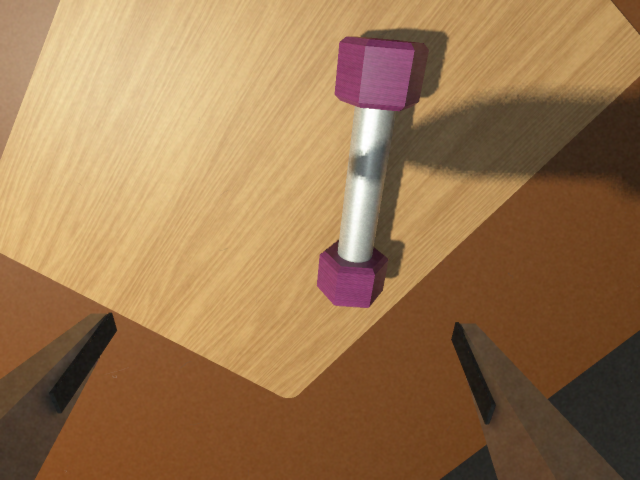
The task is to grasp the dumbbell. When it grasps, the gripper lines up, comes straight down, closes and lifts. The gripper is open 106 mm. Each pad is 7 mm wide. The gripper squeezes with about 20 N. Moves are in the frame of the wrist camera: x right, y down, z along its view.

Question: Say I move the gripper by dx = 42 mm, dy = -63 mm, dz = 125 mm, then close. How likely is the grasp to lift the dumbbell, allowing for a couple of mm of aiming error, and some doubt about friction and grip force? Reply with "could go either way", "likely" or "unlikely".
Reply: could go either way

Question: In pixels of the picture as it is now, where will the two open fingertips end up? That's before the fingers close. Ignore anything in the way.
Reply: [285, 181] and [453, 185]

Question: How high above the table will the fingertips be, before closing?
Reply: 22 mm
